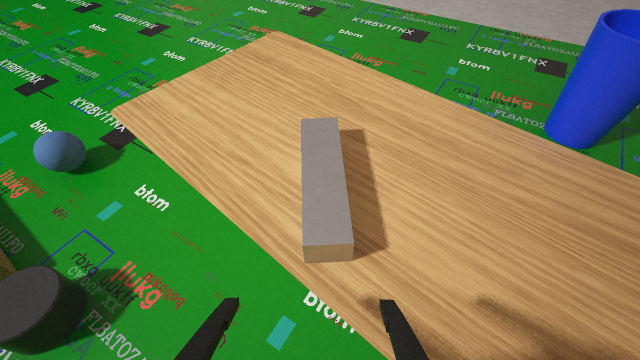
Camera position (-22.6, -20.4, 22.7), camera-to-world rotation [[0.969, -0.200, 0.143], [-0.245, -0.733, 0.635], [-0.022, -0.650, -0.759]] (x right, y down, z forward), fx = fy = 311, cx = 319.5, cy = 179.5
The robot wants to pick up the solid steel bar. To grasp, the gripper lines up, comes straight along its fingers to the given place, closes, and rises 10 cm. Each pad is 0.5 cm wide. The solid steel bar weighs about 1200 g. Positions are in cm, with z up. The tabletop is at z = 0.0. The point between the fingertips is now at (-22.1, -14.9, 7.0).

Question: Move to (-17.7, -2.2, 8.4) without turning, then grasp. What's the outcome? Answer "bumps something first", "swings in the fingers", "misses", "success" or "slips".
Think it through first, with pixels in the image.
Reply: Open fingertips: (280, 113) and (374, 112)
Their height above the table: 8.4 cm
Way in: clear.
Between the pads: nothing. They close 7.0 cm to the side of it.
Answer: misses

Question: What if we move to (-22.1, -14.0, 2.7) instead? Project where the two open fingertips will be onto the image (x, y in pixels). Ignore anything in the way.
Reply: (253, 310) and (365, 312)

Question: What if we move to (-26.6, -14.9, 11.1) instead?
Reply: (98, 291) and (280, 294)
